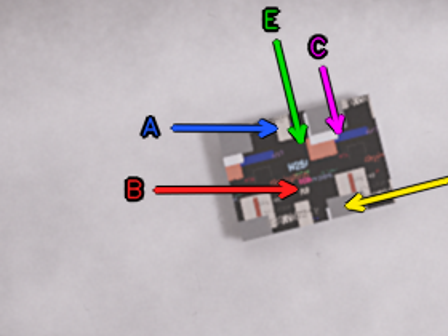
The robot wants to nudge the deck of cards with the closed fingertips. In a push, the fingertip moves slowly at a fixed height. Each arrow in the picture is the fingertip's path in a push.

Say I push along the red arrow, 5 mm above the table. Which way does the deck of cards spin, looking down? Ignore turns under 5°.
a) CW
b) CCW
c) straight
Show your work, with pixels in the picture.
The push goes from (156, 190) to (294, 189).
In the picture, it goes mostly right.
The center of mass is at (307, 167).
The push's line passes below the center of mass.
Pushing right, below the center of mass, turns it counterclockwise.
Answer: b
